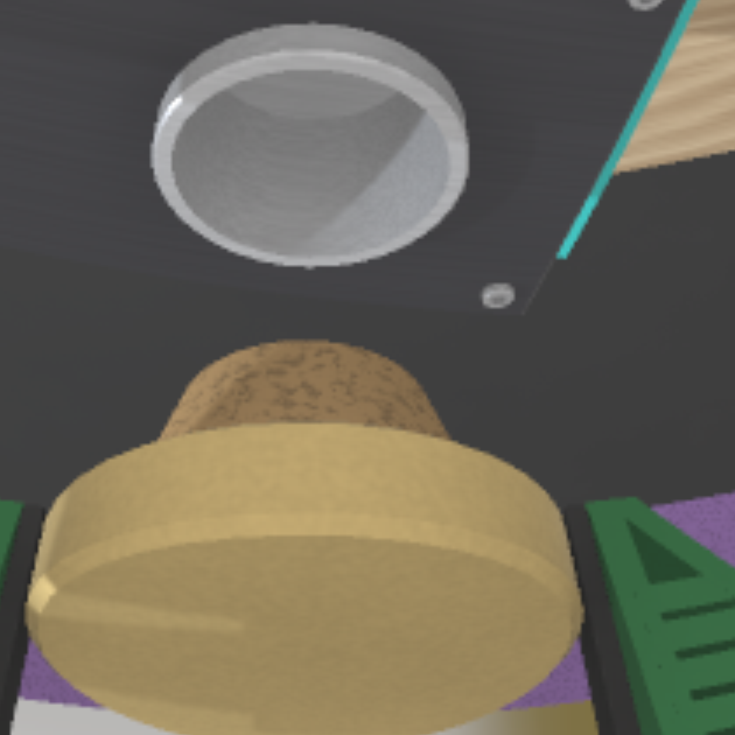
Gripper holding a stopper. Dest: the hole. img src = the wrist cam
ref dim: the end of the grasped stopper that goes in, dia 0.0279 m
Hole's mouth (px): (310, 172)
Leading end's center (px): (304, 422)
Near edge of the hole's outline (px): (312, 69)
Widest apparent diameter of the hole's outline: 278 px
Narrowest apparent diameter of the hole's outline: 188 px
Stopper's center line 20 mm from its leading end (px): (304, 617)
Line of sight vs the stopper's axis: 51 deg
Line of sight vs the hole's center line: 47 deg
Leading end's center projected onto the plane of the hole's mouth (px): (309, 188)
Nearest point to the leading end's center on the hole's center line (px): (305, 409)
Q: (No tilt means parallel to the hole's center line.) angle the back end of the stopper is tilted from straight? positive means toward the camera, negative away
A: +10°
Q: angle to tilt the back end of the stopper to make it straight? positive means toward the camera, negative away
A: -10°
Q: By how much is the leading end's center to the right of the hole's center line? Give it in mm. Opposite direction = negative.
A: -0.1
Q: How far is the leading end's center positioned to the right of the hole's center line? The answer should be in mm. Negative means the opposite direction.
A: -0.1
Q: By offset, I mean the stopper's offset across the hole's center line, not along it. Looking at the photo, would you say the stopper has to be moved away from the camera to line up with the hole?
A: No
